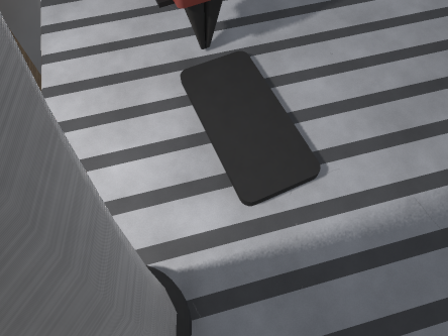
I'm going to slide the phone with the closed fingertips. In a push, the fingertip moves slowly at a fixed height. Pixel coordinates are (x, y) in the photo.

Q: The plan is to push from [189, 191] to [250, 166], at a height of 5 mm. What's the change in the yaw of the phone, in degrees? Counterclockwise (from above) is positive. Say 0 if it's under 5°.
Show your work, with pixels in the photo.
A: In the photo, it goes mostly right.
The center of mass is at [244, 119].
The push's line passes below the center of mass.
Pushing right, below the center of mass, turns it counterclockwise.
Answer: 14
